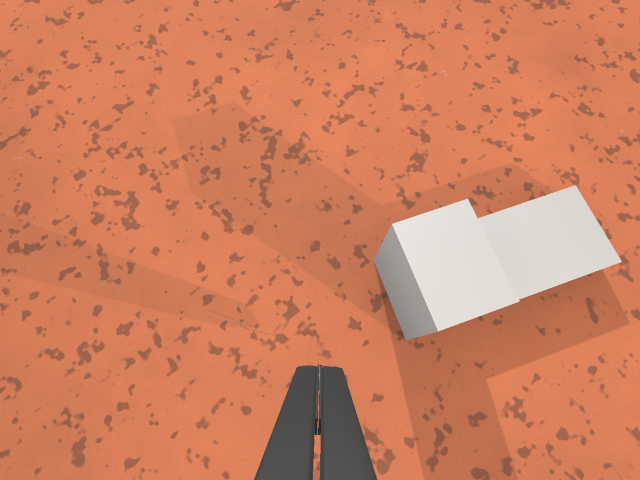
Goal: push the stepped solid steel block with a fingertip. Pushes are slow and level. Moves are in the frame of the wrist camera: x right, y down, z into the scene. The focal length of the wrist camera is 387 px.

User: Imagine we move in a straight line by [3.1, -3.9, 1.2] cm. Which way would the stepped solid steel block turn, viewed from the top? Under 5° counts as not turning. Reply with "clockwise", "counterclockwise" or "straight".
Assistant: clockwise

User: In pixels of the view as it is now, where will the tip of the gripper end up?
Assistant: [403, 257]

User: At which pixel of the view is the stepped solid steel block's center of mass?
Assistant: [470, 266]
